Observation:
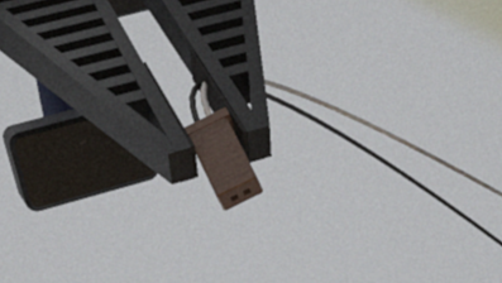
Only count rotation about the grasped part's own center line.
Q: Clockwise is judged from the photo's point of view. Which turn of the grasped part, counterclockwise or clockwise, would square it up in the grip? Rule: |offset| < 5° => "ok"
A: Clockwise
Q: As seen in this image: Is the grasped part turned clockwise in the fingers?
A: No
